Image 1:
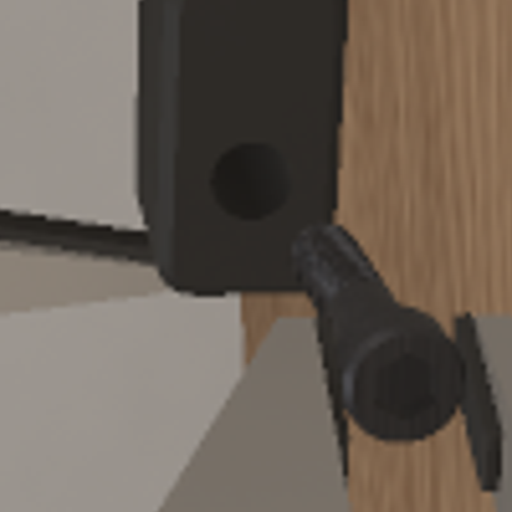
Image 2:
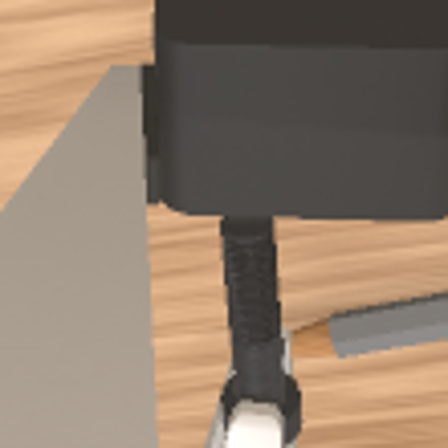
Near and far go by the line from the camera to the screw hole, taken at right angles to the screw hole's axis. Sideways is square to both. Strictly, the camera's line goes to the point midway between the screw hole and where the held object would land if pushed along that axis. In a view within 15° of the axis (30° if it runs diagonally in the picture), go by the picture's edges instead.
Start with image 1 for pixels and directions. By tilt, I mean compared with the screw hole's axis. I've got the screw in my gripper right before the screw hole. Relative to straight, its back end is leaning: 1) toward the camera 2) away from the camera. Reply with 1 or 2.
1

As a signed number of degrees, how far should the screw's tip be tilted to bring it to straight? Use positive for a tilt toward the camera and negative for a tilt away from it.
+3°

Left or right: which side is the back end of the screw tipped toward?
Right

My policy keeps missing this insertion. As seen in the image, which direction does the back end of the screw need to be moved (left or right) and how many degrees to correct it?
Left, 3 degrees

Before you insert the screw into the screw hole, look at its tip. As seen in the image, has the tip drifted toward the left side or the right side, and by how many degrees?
The left side, 3 degrees

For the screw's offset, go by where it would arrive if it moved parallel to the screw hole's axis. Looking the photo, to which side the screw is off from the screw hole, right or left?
Right

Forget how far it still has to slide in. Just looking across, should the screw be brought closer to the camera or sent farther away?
closer

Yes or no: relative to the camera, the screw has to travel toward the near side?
Yes
